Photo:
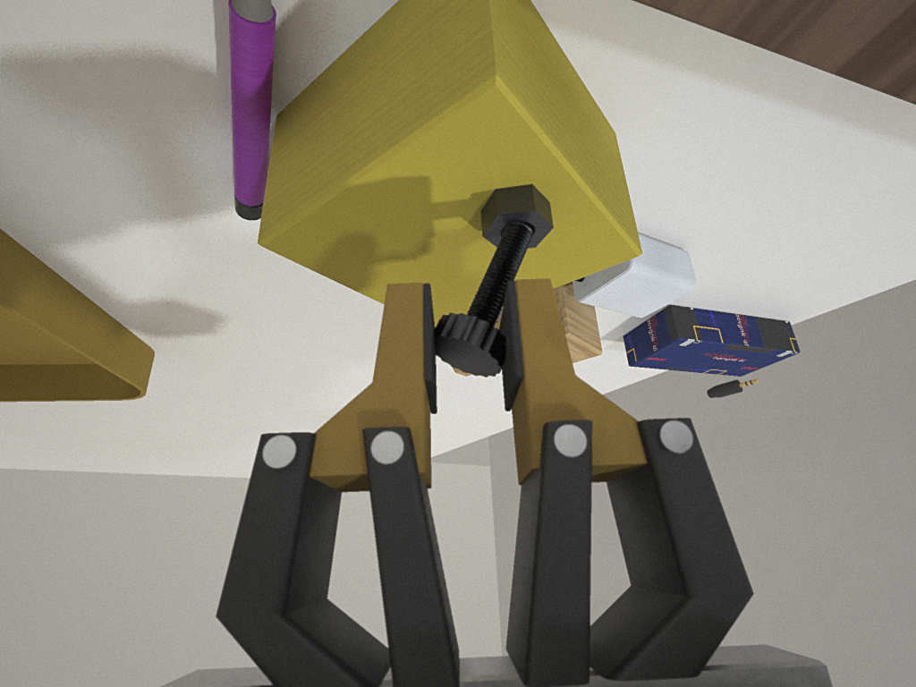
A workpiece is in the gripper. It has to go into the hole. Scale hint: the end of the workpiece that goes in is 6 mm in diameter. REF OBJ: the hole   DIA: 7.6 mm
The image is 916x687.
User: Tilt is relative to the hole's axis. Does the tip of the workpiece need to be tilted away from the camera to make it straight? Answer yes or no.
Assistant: no
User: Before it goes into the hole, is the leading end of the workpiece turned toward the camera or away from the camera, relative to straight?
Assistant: away
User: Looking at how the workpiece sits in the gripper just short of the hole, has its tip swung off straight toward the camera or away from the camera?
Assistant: Its tip has swung 7° away from the camera.
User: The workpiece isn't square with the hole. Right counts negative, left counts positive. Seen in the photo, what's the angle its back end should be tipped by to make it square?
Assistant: -24°
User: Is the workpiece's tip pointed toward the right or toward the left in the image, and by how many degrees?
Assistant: Toward the right, 24°
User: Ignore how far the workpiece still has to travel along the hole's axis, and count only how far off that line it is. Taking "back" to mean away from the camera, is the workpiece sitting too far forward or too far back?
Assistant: too far forward
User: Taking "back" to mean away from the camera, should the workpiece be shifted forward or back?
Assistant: back
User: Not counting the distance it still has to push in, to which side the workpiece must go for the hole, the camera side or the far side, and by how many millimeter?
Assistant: To the far side, 2.1 mm.
